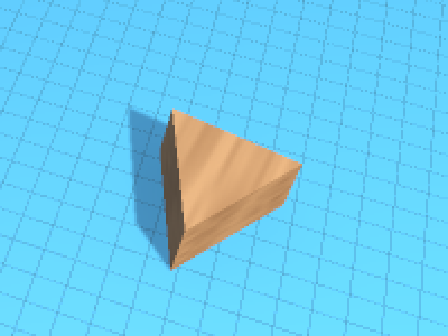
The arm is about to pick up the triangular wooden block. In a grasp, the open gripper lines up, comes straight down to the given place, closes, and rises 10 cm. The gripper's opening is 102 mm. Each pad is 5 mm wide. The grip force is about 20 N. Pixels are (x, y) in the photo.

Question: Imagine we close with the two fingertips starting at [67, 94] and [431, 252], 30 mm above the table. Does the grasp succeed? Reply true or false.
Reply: false
